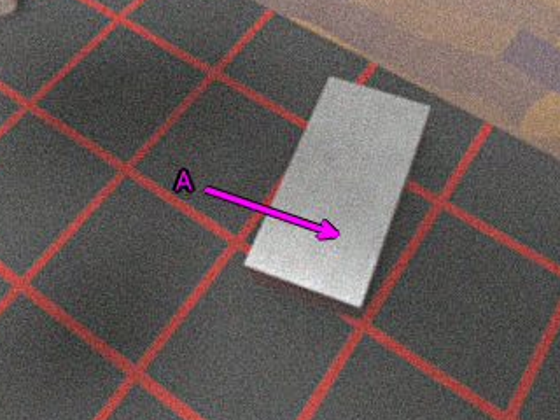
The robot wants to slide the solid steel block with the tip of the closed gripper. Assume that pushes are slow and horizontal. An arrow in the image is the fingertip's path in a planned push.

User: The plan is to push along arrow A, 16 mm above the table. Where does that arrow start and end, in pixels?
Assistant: From [207, 189] to [335, 234]

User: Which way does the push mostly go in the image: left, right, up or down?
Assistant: right

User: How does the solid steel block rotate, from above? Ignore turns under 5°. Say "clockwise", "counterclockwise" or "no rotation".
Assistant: counterclockwise
